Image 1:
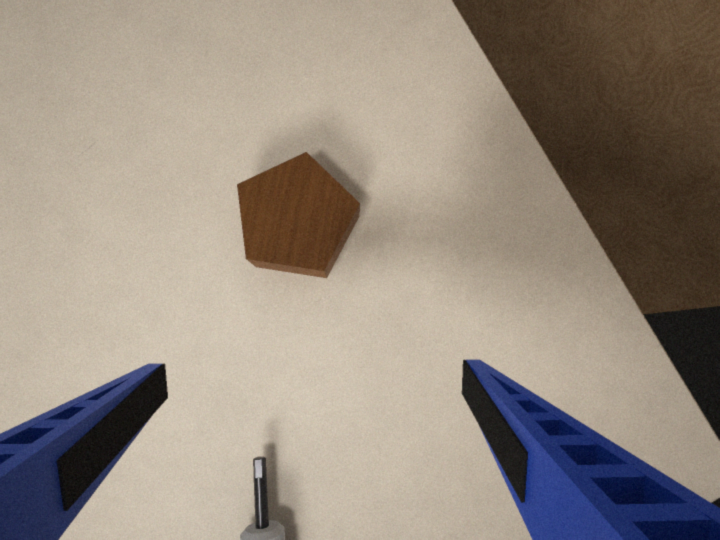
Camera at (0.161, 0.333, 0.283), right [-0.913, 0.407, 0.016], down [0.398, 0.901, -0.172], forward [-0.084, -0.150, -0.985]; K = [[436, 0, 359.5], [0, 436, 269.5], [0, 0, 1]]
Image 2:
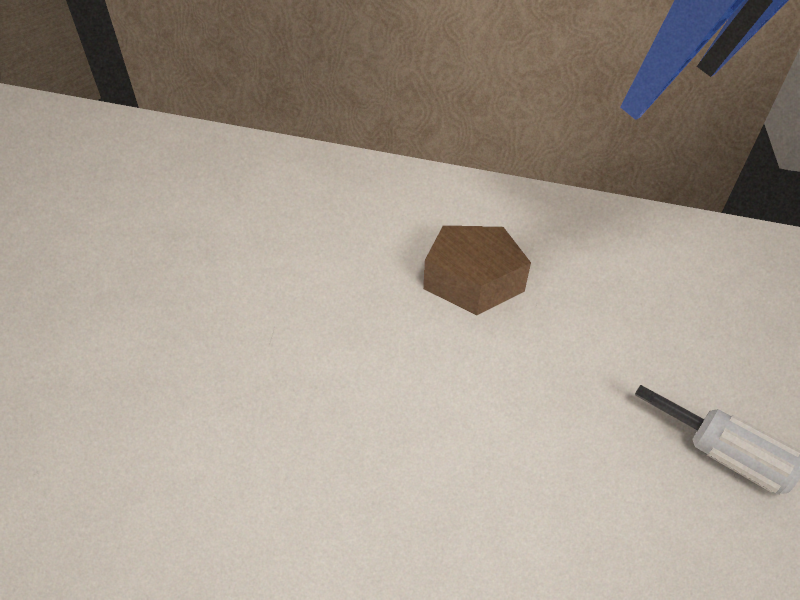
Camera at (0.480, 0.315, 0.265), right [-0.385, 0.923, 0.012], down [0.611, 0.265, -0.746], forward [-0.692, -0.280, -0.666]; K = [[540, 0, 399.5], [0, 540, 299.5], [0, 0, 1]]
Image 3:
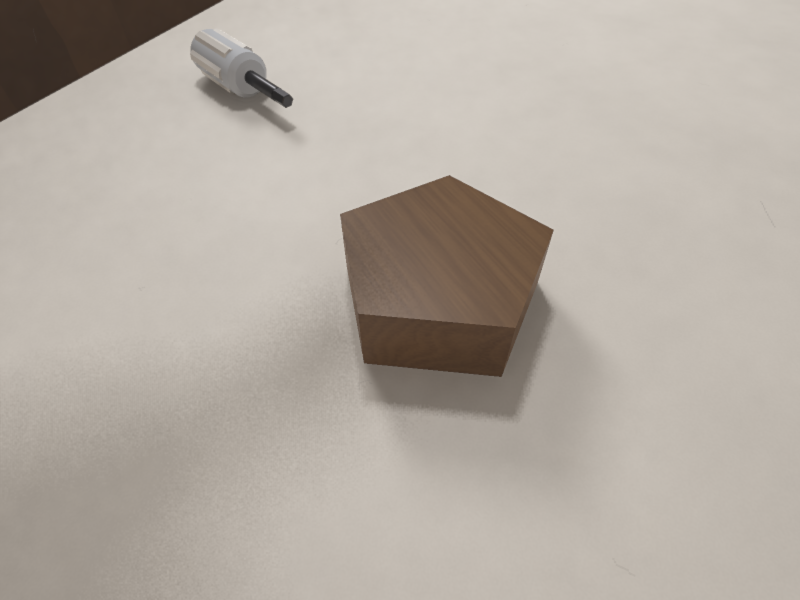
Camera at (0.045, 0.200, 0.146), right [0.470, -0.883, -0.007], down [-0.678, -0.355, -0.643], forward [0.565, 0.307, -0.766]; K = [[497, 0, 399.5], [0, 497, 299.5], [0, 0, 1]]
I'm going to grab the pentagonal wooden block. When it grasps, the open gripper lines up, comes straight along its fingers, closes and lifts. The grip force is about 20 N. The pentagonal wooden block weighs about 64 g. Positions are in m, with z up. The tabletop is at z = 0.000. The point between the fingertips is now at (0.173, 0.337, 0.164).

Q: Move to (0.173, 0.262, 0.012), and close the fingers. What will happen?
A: It's held firmly, and lifts cleanly.

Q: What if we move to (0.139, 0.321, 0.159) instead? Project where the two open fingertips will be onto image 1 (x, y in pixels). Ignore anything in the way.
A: (270, 278) and (539, 276)

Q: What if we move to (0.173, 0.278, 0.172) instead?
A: (79, 175) and (372, 173)

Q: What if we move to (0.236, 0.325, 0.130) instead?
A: (16, 418) and (252, 415)

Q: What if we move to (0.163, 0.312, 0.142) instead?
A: (199, 290) and (439, 288)
